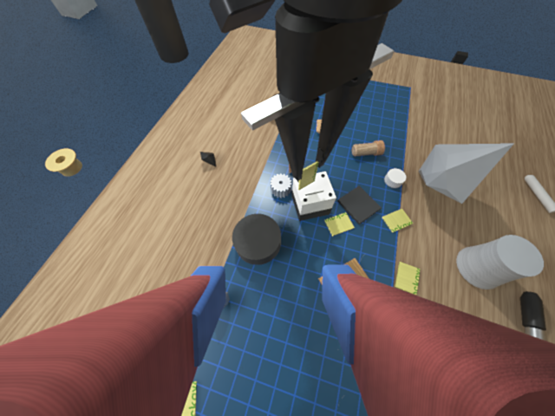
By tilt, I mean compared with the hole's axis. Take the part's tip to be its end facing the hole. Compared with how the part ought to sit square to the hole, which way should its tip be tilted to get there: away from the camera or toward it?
Away from the camera

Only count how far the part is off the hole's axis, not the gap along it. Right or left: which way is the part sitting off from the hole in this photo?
left

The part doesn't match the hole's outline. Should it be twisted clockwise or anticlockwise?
clockwise
